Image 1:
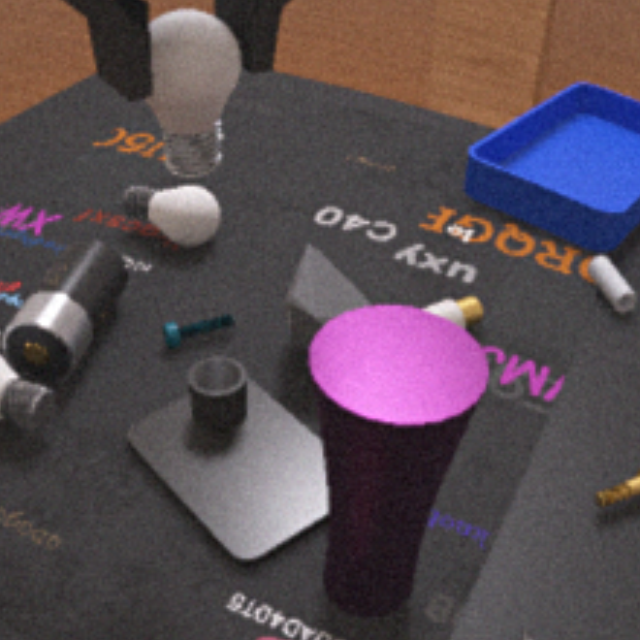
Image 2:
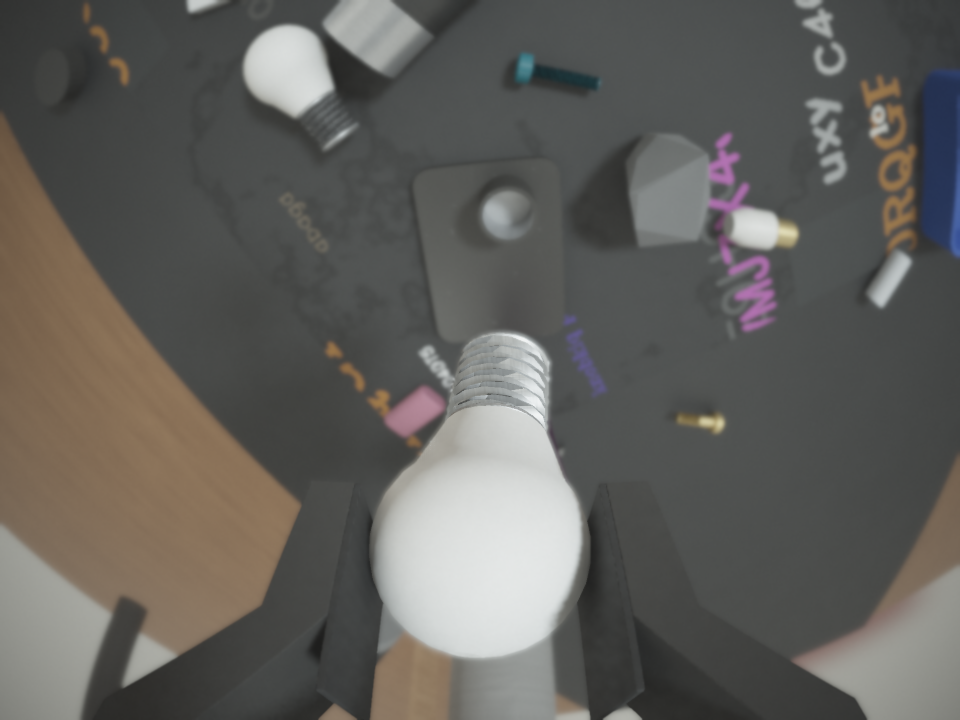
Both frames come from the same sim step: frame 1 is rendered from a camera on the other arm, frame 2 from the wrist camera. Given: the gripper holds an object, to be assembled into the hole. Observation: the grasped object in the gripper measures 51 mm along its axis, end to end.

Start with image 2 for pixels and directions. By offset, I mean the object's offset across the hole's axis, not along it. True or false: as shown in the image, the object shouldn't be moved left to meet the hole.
True
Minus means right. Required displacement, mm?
-4 mm
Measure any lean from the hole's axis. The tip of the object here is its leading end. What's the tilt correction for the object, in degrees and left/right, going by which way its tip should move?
6.8° left
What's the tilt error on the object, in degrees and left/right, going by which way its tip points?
6.8° right
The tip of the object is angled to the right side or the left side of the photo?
It is angled to the right side.
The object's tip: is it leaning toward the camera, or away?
toward
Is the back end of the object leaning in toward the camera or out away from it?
away
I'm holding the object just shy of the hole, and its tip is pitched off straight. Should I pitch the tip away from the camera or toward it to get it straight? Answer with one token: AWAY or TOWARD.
AWAY
